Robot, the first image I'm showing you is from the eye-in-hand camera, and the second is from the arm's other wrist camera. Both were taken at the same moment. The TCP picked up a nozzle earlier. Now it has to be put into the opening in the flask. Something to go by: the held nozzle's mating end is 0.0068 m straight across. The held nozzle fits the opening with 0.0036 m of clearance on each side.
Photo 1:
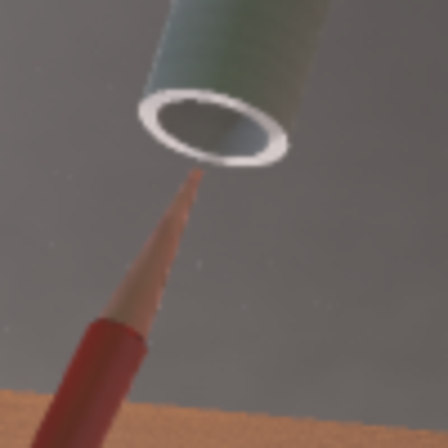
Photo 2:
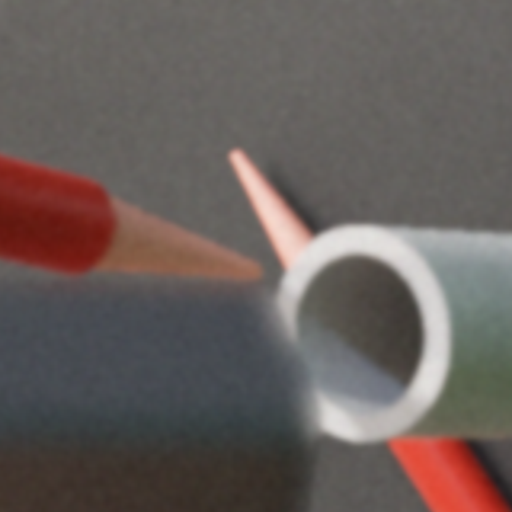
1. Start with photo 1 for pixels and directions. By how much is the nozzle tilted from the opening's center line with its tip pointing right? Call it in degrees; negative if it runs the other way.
8

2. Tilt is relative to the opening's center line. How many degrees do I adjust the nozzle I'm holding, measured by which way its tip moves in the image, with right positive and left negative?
-8°

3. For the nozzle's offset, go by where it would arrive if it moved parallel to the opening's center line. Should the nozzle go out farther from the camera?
No

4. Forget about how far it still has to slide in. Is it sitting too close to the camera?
No
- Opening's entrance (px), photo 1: x=212, y=129
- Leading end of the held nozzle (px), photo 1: x=198, y=170
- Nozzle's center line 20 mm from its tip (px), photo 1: x=132, y=306
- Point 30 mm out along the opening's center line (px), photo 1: x=139, y=360
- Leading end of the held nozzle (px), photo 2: x=255, y=271
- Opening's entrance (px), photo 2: x=358, y=333
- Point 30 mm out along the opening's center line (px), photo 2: x=119, y=329
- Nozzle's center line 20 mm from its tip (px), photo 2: x=111, y=235
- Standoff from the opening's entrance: 0.2 mm
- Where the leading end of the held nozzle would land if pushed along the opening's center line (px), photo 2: x=257, y=271
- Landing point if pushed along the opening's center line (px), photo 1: x=198, y=168

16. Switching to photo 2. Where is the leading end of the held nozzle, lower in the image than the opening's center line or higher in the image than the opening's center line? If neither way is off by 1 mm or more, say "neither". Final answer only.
Higher
